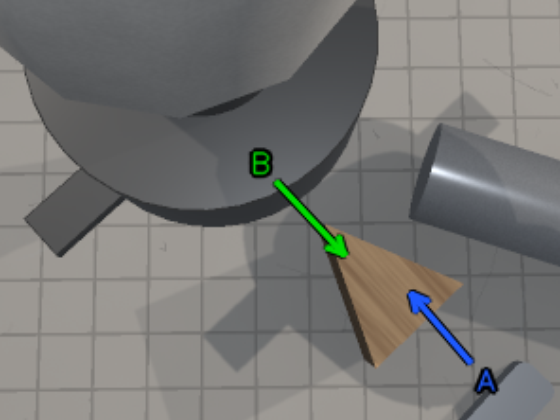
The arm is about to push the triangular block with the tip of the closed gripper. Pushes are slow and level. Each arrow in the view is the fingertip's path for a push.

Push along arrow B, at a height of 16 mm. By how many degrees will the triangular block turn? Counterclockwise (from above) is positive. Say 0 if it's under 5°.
0
